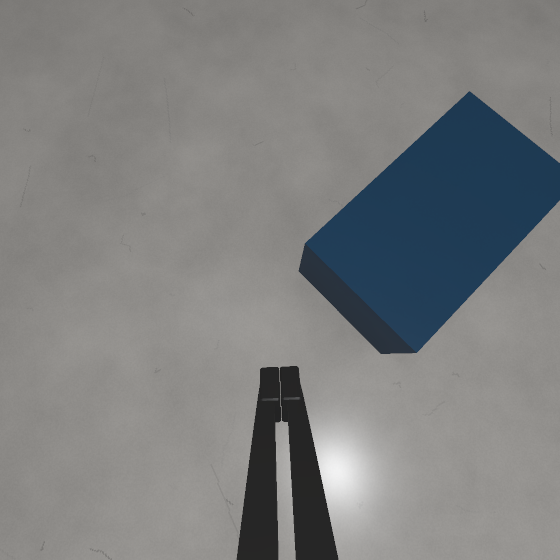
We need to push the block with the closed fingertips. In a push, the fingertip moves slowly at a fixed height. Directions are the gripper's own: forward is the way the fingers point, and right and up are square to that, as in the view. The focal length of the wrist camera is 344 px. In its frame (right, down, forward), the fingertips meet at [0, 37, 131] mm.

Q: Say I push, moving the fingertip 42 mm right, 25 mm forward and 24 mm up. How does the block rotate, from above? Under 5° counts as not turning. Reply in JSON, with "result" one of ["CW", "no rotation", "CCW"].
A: {"result": "no rotation"}

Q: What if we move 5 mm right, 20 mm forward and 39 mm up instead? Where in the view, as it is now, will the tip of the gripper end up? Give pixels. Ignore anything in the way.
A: [287, 263]
